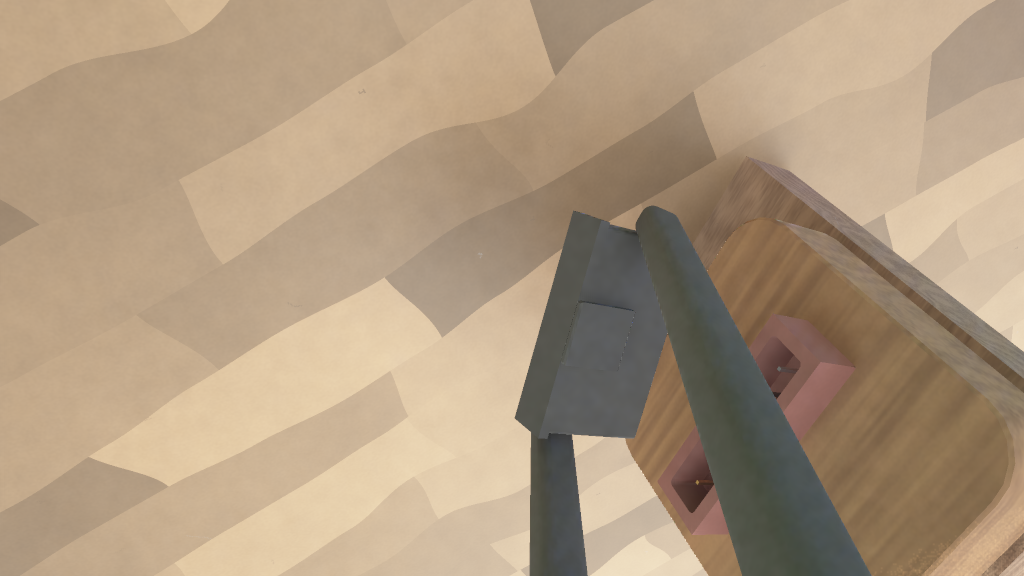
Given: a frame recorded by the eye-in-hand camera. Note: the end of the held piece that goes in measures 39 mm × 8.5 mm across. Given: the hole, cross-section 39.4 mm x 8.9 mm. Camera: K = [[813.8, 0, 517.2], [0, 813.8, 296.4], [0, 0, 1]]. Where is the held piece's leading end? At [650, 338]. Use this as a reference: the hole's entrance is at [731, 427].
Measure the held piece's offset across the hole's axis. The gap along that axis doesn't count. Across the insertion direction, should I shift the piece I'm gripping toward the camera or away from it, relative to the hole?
I should shift it toward the camera.
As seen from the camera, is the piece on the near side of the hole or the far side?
far
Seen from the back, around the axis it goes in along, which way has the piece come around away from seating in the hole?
Counterclockwise
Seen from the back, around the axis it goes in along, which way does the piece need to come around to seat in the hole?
Clockwise
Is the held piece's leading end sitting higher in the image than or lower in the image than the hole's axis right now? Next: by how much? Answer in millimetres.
Higher, 15 mm
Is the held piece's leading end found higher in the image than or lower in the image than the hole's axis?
Higher
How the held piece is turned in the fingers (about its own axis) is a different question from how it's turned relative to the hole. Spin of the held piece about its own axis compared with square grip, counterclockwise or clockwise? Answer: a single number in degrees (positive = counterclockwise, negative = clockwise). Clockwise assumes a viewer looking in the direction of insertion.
20
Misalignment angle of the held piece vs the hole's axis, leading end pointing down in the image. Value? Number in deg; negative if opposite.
0
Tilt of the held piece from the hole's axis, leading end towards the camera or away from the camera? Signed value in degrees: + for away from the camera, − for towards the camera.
0
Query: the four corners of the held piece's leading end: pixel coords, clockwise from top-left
[666, 237], [695, 247], [635, 440], [610, 422]
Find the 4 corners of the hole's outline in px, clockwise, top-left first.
[773, 333], [802, 363], [691, 515], [669, 482]
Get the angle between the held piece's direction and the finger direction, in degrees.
67°
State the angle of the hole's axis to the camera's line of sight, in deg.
43°
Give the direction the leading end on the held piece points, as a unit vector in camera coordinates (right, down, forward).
[0.84, 0.14, 0.53]
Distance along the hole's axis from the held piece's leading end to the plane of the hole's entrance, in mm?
14 mm
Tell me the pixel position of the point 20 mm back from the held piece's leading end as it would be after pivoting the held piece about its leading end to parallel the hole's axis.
[568, 325]
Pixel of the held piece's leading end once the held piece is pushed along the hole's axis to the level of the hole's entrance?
[703, 346]
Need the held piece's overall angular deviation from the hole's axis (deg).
0°
